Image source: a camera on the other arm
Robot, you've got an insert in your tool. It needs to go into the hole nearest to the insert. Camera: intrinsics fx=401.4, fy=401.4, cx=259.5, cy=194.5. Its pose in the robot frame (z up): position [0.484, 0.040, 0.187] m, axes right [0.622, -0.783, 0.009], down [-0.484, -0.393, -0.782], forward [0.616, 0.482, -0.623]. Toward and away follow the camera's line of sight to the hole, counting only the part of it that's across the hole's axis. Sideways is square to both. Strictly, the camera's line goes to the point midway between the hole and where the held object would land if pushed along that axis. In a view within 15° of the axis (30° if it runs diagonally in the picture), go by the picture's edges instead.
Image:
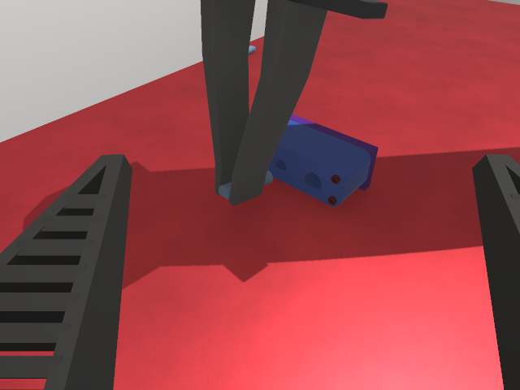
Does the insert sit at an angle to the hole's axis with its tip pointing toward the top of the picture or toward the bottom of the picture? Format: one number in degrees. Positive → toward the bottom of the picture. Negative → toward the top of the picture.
+11
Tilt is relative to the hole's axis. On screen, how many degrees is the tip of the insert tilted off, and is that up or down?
11°, down
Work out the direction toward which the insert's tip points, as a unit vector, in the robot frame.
[0.98, -0.14, -0.17]
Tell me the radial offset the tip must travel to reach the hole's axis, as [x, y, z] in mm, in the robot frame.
[0.0, -1.0, 2.9]
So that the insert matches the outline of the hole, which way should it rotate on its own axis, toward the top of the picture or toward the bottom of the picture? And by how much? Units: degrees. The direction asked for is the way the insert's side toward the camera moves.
0°
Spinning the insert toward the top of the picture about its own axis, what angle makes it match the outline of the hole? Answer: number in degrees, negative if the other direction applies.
0
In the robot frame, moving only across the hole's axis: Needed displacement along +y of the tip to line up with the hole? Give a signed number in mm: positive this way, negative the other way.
-1.0
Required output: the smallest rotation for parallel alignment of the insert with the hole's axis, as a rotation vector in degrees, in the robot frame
[0, -10, 6]
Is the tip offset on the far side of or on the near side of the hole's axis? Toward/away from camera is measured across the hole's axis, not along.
far side
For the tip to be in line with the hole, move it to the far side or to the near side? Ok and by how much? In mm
2.8 mm to the near side
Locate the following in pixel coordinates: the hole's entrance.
[280, 166]
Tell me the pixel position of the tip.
[267, 176]
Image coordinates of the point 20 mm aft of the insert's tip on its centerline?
[245, 184]
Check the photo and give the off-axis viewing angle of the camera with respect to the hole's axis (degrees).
49
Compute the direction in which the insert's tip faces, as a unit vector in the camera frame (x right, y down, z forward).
[0.71, -0.29, 0.64]
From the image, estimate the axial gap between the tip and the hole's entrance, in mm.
11.8
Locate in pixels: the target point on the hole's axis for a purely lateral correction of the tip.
[269, 173]
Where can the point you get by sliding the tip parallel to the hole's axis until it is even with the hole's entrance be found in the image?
[278, 169]
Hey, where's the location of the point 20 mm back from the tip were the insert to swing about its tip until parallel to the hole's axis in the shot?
[247, 190]
